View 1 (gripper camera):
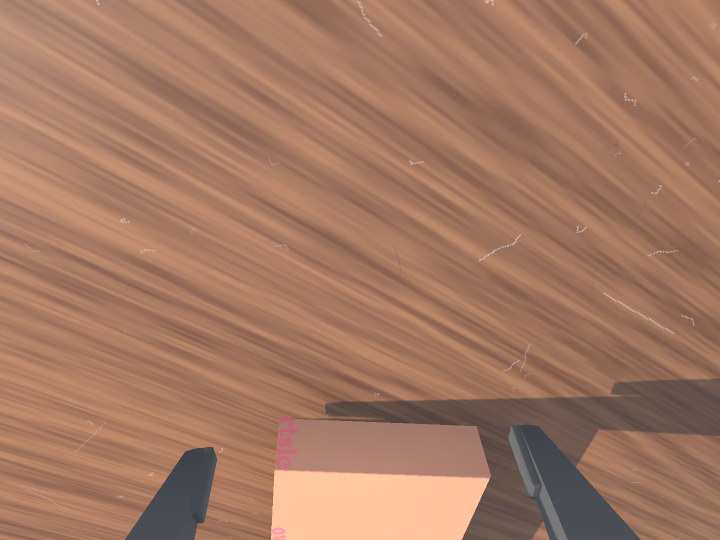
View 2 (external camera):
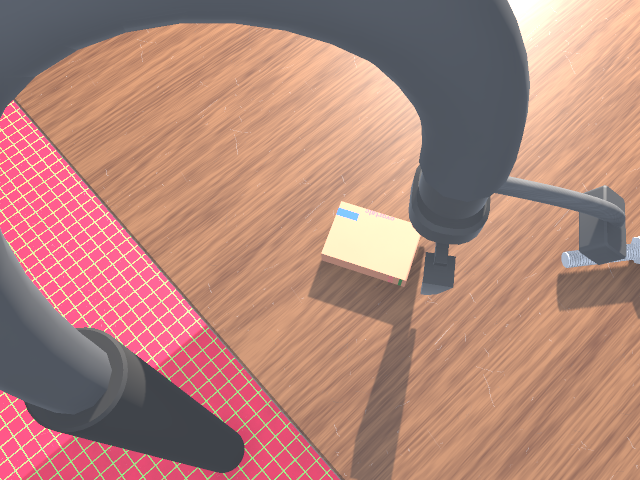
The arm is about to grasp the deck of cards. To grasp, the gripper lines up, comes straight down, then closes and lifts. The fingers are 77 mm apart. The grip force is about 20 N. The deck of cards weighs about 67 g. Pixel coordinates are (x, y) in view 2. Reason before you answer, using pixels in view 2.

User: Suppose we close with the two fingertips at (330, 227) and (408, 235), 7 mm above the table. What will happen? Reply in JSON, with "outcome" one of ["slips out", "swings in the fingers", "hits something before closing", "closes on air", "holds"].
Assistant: Way in: a finger hits the deck of cards at (411, 229).
Answer: {"outcome": "hits something before closing"}
